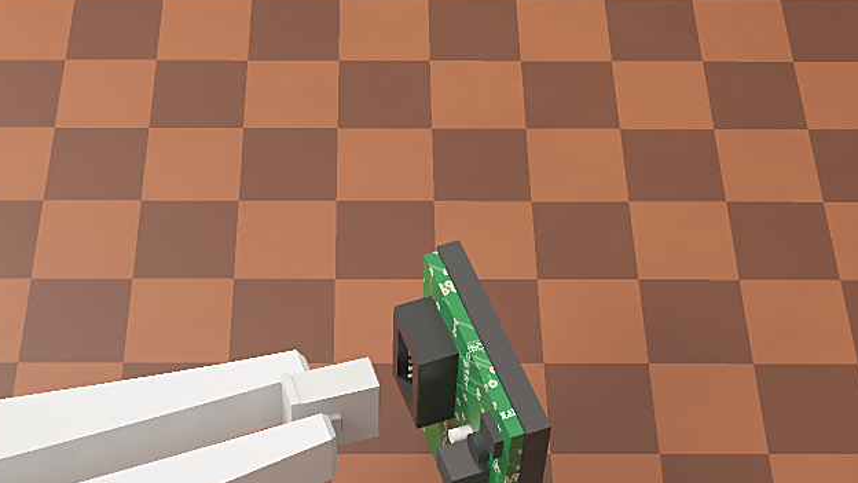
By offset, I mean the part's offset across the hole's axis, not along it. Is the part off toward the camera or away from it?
away
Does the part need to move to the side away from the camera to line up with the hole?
No
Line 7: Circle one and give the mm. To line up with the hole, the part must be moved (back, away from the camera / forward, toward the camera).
Forward, toward the camera, 6.4 mm
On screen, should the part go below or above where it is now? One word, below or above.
above
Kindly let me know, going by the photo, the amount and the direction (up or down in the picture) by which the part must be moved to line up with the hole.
Up, 4.0 mm
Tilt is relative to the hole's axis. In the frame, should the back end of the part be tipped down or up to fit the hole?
down
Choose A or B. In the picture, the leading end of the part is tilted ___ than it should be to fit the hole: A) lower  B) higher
A
